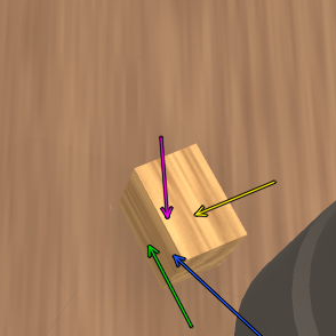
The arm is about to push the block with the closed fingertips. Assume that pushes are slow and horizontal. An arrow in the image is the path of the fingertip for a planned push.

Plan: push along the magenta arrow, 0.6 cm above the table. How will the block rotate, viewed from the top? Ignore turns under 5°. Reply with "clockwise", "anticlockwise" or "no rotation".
no rotation
